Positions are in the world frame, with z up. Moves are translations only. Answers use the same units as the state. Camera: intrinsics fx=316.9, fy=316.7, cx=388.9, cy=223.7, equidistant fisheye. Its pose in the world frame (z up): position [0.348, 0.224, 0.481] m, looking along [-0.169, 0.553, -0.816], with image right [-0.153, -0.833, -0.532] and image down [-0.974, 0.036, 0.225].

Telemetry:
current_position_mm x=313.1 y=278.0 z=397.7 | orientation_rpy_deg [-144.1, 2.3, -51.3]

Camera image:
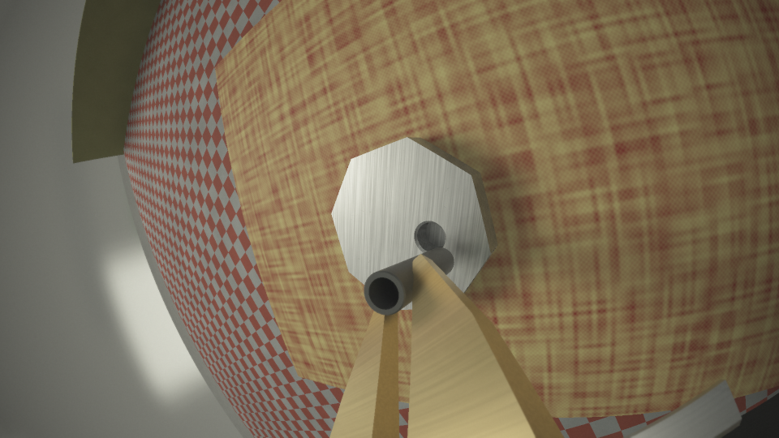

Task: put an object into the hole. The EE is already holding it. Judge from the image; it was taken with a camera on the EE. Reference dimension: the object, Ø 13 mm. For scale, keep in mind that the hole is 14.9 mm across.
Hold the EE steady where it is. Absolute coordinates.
x=313.1 y=278.0 z=397.7
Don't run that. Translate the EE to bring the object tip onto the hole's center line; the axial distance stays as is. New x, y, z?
x=321.8 y=285.9 z=397.7
